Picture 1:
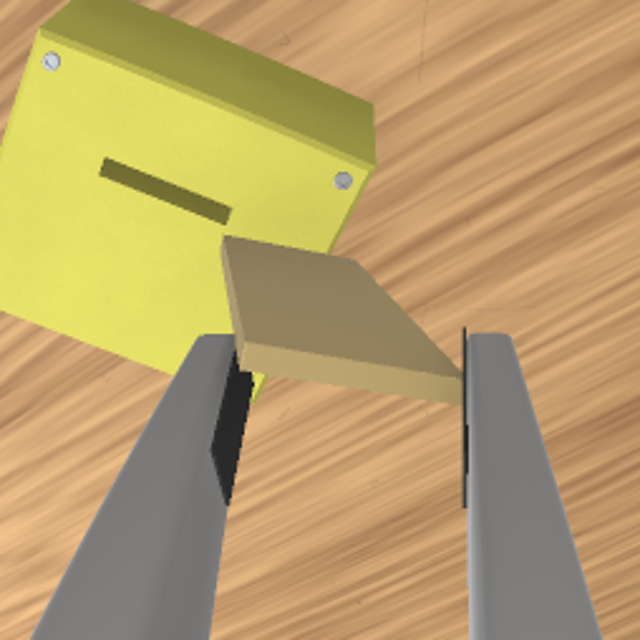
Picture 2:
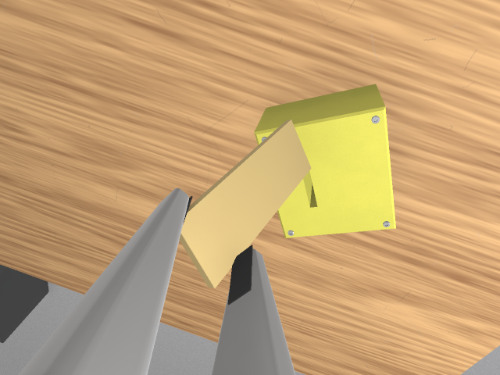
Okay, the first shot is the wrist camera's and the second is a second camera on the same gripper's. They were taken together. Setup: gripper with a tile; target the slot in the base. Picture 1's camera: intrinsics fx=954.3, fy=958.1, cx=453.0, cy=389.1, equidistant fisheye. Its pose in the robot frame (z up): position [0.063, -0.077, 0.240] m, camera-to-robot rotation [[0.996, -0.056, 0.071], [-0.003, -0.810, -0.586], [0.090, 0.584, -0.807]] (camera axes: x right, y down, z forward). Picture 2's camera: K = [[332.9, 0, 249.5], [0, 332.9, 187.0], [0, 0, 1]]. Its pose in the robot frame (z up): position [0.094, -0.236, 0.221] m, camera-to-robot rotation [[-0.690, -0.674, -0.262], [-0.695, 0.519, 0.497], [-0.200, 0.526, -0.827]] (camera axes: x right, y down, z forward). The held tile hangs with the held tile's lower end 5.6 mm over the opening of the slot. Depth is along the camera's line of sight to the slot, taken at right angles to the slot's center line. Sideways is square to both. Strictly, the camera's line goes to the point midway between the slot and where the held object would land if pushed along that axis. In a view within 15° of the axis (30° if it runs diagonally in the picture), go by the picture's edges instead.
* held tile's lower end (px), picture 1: x=288, y=254
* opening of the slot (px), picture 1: x=165, y=191
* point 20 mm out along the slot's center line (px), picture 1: x=149, y=231
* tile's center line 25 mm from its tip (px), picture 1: x=300, y=275
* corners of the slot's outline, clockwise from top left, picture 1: x=105, y=156, x=233, y=208, x=225, y=225, x=98, y=175
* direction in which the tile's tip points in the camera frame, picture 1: [-0.26, -0.30, 0.92]
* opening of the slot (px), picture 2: x=309, y=186
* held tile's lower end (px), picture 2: x=298, y=145
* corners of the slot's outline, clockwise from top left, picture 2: x=299, y=164, x=308, y=163, x=317, y=206, x=309, y=207
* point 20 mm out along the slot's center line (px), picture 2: x=307, y=205
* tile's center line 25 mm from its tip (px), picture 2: x=278, y=166
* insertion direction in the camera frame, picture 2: [0.20, -0.53, 0.83]
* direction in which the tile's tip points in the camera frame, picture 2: [0.52, -0.53, 0.68]
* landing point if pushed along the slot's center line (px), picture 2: x=299, y=140
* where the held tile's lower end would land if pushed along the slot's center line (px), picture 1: x=289, y=243
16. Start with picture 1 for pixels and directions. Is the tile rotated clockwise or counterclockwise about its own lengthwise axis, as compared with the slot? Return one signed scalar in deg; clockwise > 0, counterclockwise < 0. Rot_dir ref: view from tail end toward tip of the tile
-11
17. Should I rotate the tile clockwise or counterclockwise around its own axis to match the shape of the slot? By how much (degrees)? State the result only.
clockwise, 11 degrees
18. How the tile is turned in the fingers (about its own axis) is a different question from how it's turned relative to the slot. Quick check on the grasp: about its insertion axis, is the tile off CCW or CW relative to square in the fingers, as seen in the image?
CW
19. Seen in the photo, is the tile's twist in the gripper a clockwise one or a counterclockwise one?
It's a clockwise twist.
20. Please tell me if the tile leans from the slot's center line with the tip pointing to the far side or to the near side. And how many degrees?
far side, 20 degrees
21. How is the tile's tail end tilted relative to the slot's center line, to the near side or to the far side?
near side
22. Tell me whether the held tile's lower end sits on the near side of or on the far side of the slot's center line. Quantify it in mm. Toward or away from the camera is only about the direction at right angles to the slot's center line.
far side, 5 mm
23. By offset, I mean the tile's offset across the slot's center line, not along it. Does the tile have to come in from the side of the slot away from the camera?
Yes
